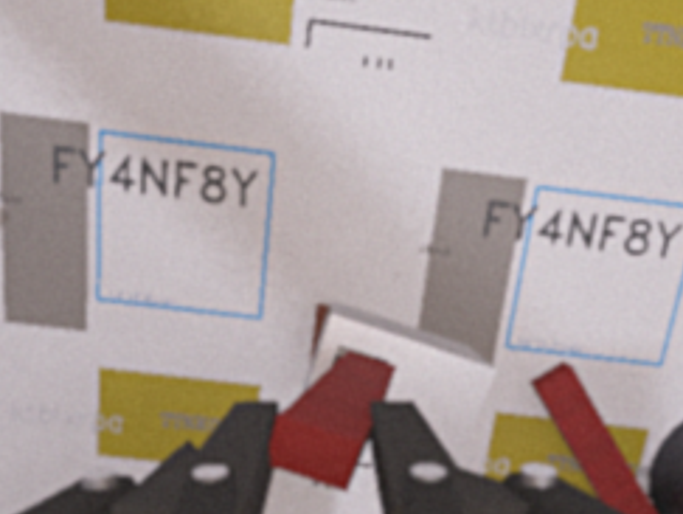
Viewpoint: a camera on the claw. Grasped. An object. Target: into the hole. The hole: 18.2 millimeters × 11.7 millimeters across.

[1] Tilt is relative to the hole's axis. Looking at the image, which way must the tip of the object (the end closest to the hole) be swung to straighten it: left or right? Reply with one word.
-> left

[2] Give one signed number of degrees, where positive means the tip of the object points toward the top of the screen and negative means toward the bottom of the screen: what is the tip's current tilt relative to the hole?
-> -2

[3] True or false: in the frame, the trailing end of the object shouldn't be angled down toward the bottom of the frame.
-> False

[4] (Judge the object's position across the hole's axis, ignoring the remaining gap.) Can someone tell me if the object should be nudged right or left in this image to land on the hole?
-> It should be nudged left.

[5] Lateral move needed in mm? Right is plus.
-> -2.8 mm

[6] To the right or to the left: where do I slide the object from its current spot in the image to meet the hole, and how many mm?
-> To the left, 2.8 mm

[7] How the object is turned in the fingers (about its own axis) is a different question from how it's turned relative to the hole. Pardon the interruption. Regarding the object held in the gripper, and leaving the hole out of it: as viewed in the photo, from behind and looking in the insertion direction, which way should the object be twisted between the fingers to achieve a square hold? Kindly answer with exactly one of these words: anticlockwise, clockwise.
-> anticlockwise

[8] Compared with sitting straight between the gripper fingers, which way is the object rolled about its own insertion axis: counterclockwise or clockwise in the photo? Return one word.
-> clockwise
